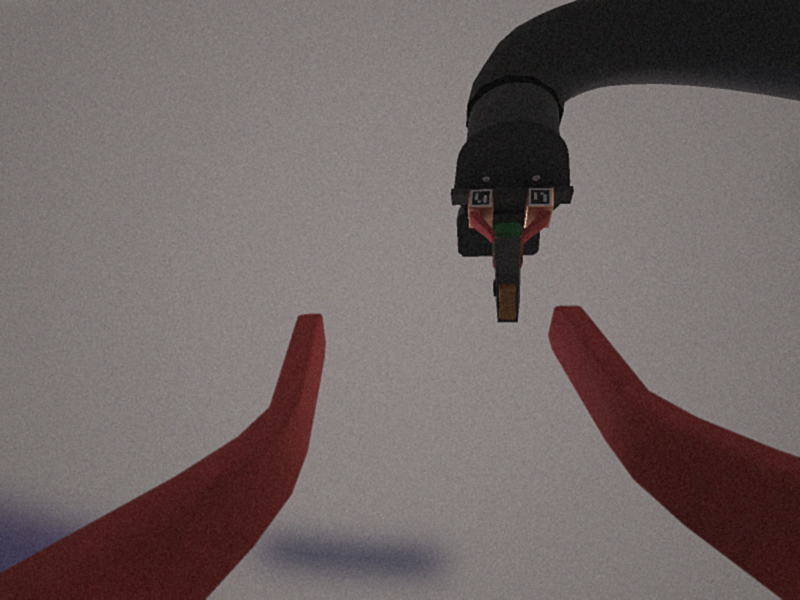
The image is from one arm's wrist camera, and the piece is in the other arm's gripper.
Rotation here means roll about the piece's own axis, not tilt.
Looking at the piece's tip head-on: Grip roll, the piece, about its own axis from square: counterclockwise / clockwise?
counterclockwise
